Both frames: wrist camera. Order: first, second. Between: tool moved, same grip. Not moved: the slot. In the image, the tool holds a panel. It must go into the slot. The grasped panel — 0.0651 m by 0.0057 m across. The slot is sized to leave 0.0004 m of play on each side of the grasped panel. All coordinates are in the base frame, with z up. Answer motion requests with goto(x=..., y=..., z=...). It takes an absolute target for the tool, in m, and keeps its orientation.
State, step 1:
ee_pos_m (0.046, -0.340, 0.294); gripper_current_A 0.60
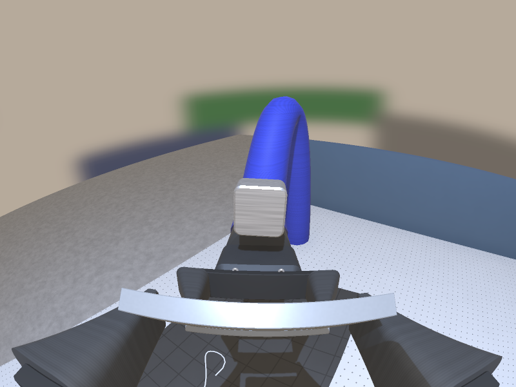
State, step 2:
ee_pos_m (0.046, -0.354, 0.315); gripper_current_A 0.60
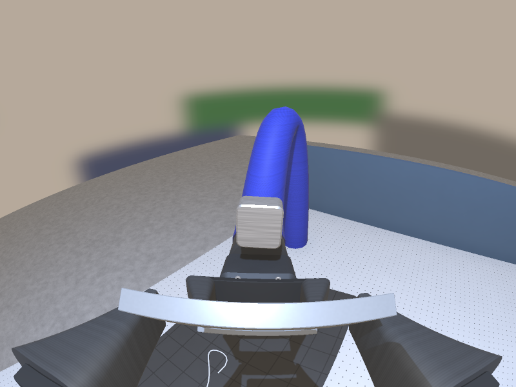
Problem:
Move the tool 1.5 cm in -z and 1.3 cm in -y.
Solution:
goto(x=0.046, y=-0.367, z=0.300)

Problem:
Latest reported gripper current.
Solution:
0.60 A

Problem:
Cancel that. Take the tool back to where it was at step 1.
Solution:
goto(x=0.046, y=-0.340, z=0.294)
